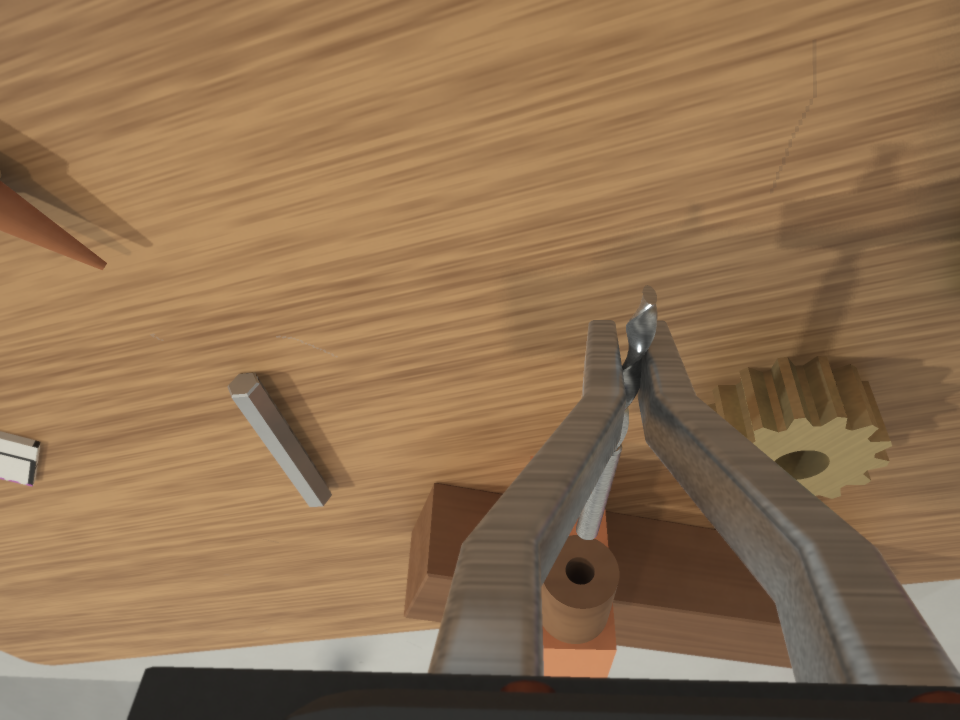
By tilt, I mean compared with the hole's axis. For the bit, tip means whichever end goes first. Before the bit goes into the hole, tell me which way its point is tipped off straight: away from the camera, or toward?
Toward
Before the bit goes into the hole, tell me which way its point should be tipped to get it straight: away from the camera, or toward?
Away
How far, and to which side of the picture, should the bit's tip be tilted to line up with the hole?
2° to the right
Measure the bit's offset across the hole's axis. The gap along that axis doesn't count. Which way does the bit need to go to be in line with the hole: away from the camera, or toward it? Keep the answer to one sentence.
It needs to go toward the camera.
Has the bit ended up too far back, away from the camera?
Yes
